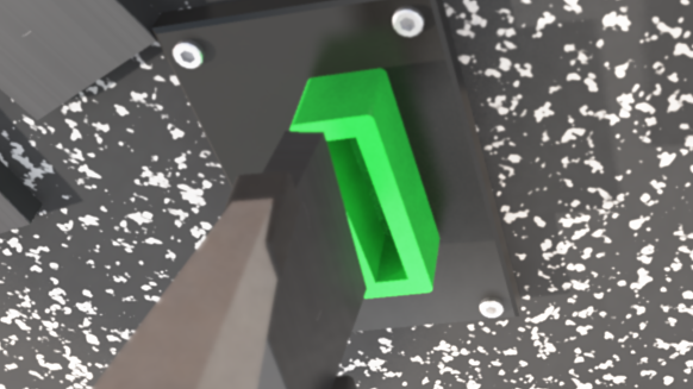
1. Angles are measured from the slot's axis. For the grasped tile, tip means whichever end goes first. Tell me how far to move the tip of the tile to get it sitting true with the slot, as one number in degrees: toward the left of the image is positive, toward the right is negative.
5°

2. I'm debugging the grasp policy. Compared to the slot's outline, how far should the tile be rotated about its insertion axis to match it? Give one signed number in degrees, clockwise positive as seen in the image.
-5°

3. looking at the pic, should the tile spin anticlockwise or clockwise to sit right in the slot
anticlockwise

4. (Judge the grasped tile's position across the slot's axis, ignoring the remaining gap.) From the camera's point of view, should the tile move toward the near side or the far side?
Toward the far side.

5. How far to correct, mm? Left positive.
-6.4 mm
